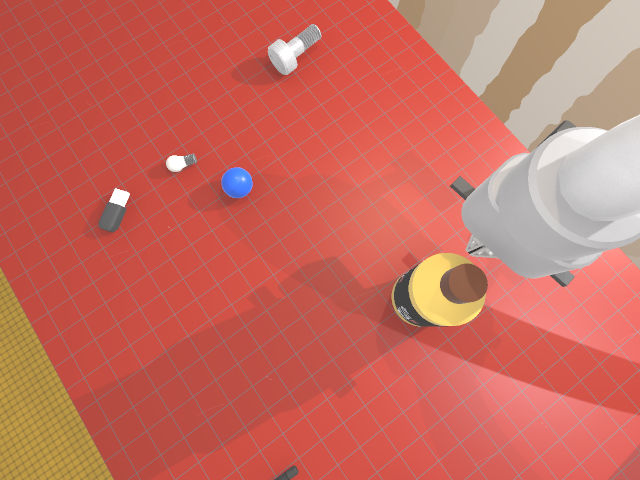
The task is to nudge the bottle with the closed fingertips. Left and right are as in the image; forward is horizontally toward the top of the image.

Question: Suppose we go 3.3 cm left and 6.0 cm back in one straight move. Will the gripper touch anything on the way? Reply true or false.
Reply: true
